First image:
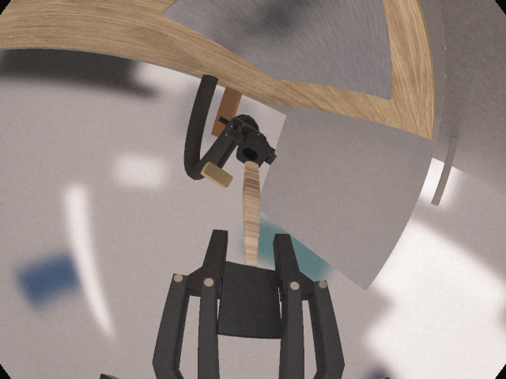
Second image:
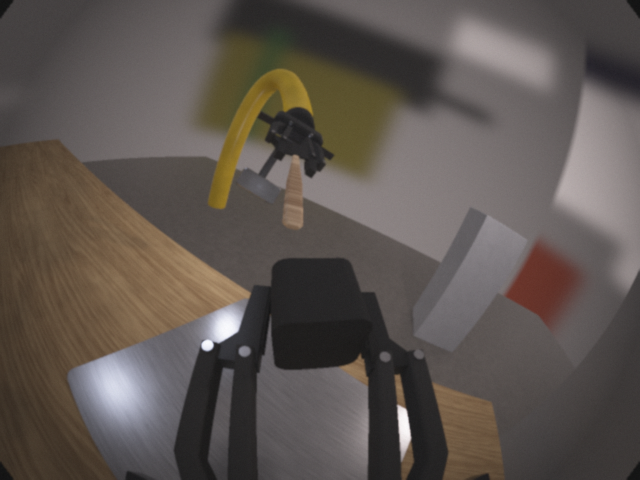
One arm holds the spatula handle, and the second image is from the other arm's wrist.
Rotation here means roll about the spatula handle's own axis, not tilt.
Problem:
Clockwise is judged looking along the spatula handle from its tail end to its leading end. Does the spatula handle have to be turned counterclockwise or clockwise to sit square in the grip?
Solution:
Counterclockwise

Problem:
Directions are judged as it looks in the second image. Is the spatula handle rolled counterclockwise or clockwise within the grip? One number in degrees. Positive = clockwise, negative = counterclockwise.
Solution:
-15

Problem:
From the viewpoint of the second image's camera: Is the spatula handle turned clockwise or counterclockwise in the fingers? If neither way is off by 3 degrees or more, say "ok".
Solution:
Counterclockwise

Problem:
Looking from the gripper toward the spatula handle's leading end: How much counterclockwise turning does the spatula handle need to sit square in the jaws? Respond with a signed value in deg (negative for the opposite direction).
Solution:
15
